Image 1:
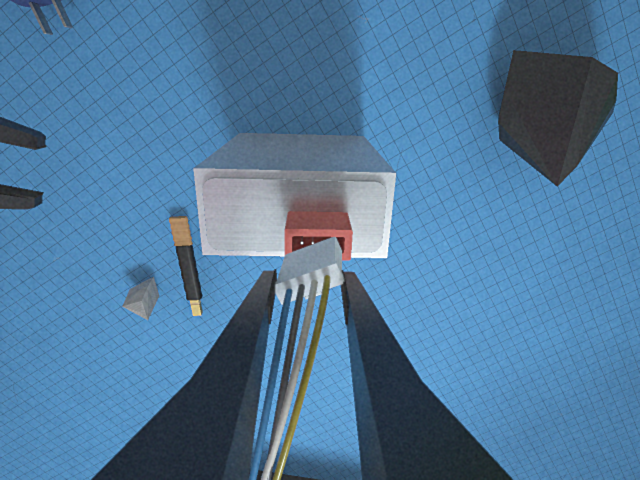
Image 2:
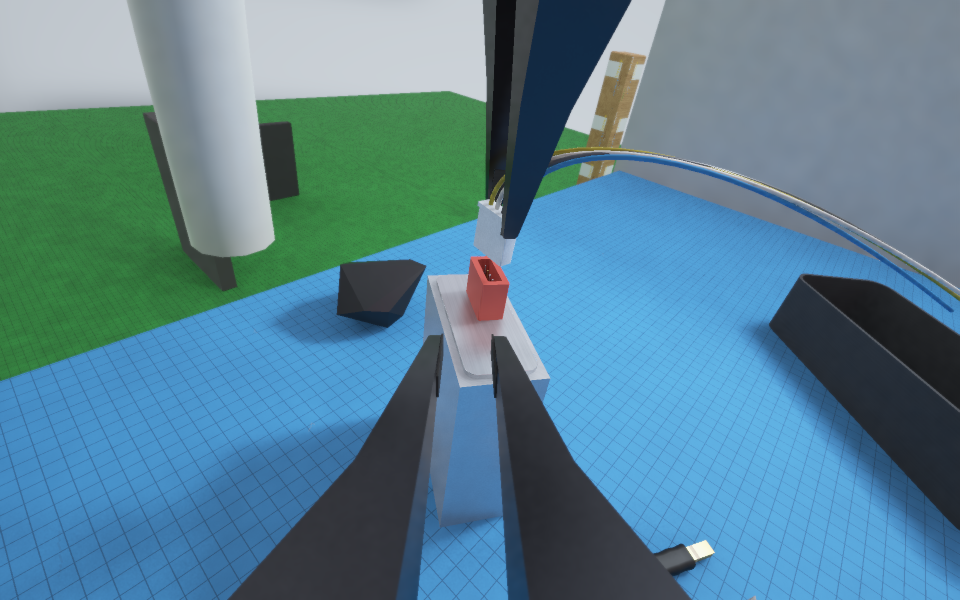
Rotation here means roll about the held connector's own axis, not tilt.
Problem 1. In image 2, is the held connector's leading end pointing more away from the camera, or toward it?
away
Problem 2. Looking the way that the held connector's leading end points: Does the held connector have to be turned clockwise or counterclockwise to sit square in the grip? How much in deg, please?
clockwise, 25 deg
